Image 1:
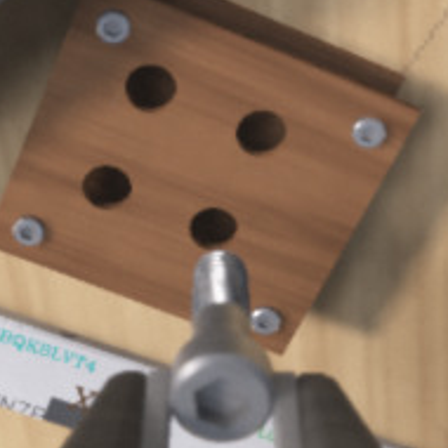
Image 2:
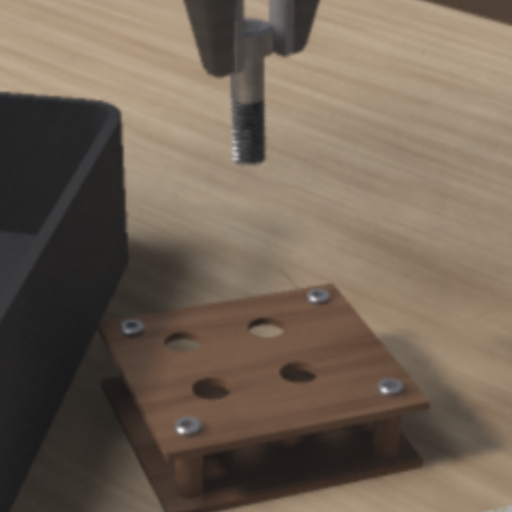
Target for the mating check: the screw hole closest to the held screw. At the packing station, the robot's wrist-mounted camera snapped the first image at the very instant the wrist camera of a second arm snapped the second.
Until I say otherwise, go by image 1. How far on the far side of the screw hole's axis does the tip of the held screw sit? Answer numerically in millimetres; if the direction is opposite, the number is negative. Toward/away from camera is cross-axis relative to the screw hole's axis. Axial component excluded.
0

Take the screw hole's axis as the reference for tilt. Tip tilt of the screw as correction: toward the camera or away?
As correction, the tip should be tilted 3.5° toward the camera.

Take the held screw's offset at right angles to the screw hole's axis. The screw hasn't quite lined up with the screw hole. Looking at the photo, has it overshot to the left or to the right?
It has overshot to the left.

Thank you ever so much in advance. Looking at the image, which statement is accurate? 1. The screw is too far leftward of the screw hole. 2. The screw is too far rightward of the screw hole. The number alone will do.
1

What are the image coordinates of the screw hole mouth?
[261, 133]

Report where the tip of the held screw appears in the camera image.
[220, 273]

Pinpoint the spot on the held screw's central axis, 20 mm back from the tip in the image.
[222, 381]

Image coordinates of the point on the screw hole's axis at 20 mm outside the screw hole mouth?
[267, 199]

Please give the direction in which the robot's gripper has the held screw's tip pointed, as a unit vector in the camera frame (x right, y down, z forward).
[0.02, -0.34, 0.94]

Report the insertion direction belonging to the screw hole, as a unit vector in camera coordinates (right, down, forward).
[0.02, -0.39, 0.92]

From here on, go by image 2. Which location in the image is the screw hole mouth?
[266, 327]

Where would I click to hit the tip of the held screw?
[249, 159]

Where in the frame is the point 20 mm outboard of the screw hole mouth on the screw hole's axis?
[268, 233]

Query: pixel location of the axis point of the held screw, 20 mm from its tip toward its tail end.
[246, 44]

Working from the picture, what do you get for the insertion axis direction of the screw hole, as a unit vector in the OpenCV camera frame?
[-0.04, 0.78, 0.62]

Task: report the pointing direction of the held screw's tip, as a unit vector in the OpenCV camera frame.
[0.00, 0.81, 0.59]

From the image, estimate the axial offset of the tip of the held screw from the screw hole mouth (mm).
36 mm

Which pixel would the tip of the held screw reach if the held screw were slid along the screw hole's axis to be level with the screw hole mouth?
[246, 338]

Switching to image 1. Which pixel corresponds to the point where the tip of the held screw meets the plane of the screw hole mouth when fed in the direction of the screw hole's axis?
[221, 136]
